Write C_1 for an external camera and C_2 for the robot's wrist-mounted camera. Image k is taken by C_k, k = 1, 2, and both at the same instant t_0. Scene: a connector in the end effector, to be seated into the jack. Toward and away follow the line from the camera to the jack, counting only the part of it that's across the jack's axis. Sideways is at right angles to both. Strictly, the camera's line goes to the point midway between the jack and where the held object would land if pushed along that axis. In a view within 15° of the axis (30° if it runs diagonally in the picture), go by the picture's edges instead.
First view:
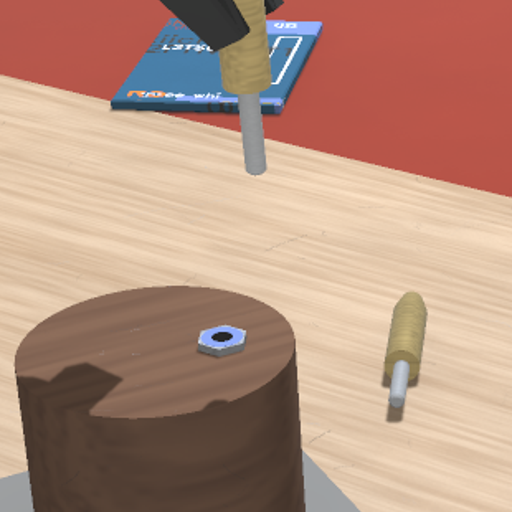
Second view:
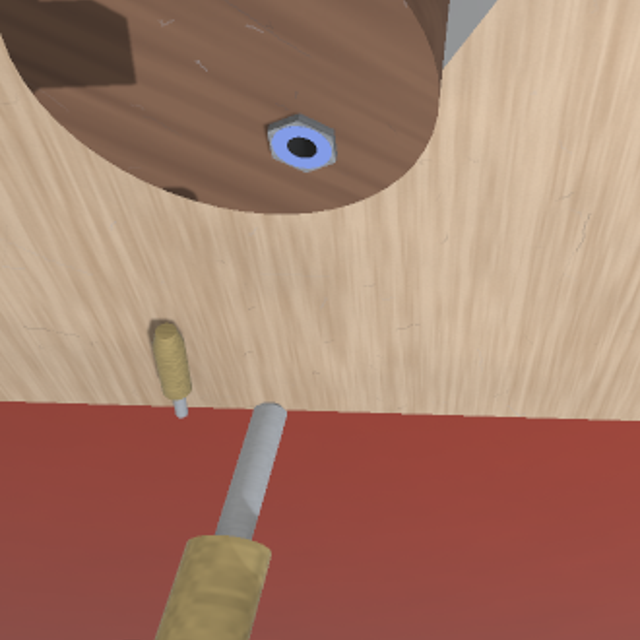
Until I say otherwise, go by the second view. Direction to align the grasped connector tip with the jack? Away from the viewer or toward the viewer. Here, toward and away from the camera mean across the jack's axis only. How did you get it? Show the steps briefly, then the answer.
The second view: leading end at (272, 407), jack at (302, 147)
The first view: leading end at (256, 172), jack at (222, 337)
Let g be the gap along the axis, d the offset away from the second view's camera, and s the offset to the right in the second view
s ≈ 3.9 mm
In the second view it looks 32.9 mm out along the axis: 0.71 g + 0.71 d - 0.02 s = 32.9
In the first view it looks 30.3 mm out along the axis: 0.89 g - 0.38 d + 0.27 s = 30.3
Solving: g = 36.9 mm, d = 9.5 mm
Answer: toward

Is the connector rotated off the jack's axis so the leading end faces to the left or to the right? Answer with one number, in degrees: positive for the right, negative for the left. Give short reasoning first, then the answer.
Leading end at (272, 407)
20 mm back along its center line: (224, 567)
If it were straight, that would be at (236, 567)
The difference has a component of 11.8 px to the left
At about 9.68 px/mm, that's 11.8 / 9.68 = 1.2 mm
Its rear end leans asin(1.2 / 20) = 3° that way, so its leading end points to the right
Answer: 3

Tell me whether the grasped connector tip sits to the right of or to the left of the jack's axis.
right

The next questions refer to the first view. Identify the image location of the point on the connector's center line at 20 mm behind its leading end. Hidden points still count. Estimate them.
(246, 74)

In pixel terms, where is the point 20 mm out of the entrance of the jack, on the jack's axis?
(214, 245)

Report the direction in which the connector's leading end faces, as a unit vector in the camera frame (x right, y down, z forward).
[0.04, 0.85, 0.52]

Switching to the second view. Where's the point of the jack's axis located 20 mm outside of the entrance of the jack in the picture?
(275, 252)

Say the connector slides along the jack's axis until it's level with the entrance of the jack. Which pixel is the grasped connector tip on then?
(319, 196)

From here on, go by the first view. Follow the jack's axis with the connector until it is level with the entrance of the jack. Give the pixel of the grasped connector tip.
(268, 346)

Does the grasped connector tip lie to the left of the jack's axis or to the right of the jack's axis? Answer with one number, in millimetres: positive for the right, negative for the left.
8.9

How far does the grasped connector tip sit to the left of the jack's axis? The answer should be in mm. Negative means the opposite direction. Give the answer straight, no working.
-8.9
